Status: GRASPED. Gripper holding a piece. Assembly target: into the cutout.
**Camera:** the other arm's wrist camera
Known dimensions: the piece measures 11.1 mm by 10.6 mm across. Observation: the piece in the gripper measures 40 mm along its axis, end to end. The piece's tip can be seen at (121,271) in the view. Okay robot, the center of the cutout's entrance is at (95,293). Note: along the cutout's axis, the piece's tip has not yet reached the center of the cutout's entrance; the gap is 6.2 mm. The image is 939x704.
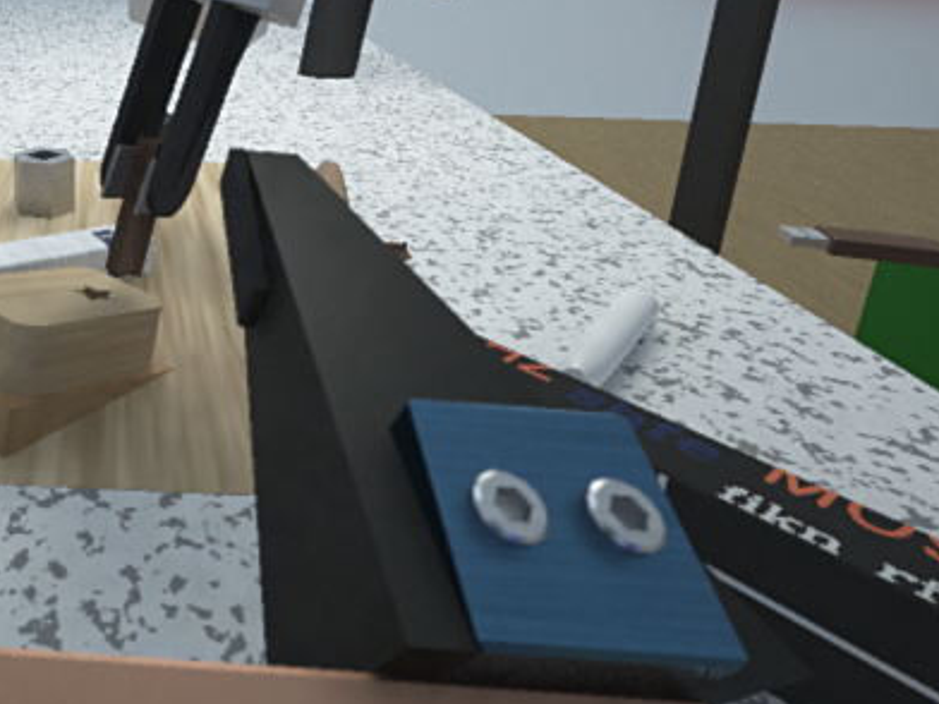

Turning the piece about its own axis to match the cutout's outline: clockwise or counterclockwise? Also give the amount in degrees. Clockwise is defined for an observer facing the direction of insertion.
Unclear from this view: somewhere between 37.0 degrees clockwise and 6.0 degrees clockwise. I'd look again from closer, or from another side.
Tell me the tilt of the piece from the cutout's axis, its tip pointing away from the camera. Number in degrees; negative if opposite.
0.2
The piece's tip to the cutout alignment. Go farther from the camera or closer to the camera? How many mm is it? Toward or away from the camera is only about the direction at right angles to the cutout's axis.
Can't tell exactly from this view: somewhere between 13 mm closer and 3 mm closer. I'd look again from closer, or from another side.
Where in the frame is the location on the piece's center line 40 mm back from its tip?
(155,141)
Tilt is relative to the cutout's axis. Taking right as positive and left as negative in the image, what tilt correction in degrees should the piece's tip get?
4.5°
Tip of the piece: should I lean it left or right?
Right.
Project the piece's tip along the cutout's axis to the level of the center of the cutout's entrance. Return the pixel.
(118,291)
